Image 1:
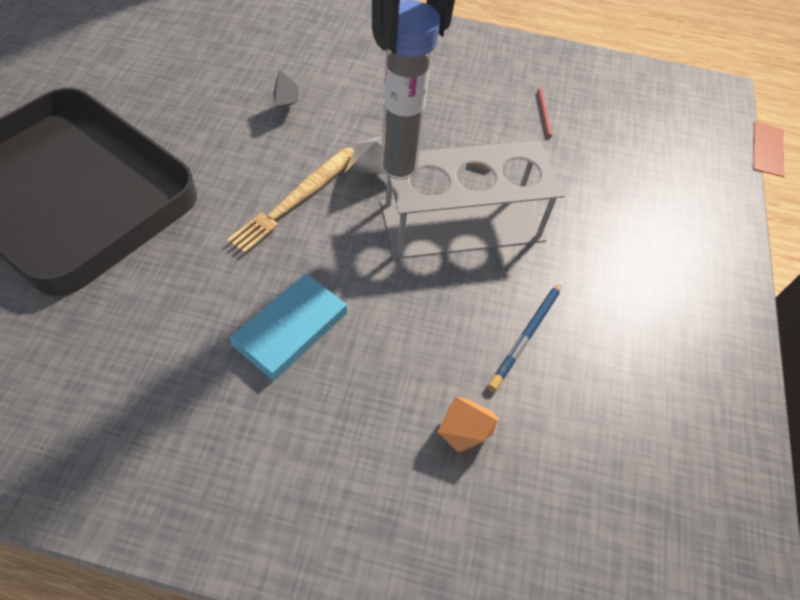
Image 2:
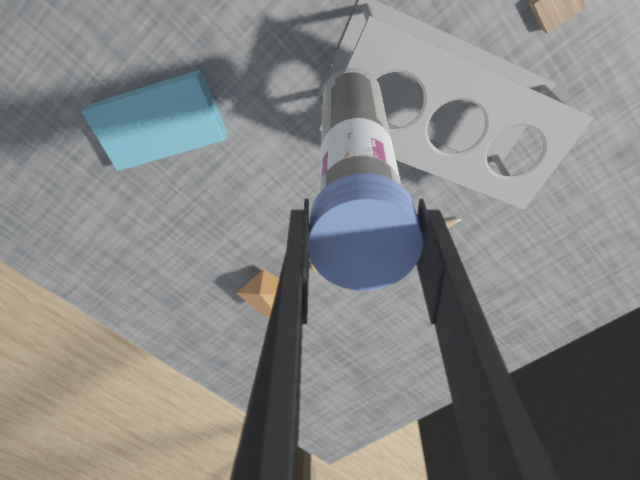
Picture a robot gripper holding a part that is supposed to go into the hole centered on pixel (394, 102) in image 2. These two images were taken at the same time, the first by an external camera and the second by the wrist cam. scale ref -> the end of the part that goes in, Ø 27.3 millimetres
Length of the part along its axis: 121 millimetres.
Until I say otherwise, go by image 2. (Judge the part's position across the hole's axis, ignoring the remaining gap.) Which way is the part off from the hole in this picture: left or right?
left

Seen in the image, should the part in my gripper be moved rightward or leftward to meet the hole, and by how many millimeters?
Rightward, 19.5 mm

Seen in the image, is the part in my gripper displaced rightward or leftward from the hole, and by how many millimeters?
Leftward, 19.5 mm

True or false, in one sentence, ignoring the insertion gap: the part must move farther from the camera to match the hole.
True, it must move farther from the camera.
